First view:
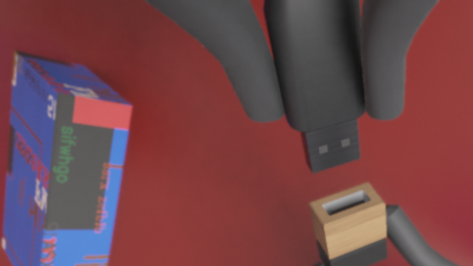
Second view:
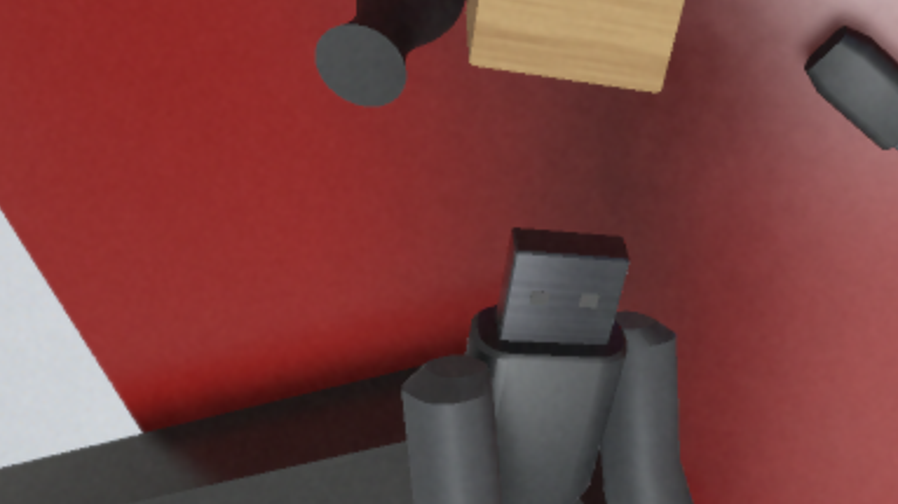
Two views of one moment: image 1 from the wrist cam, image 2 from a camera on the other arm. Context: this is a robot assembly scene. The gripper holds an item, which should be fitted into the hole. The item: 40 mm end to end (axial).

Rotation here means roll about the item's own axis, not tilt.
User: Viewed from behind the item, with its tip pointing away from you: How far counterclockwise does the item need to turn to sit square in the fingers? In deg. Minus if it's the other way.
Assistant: -25
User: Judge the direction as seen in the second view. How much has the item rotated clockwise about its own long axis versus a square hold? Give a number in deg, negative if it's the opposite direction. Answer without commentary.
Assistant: 25
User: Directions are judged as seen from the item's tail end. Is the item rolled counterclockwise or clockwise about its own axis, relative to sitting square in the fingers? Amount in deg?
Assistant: Counterclockwise, 25°
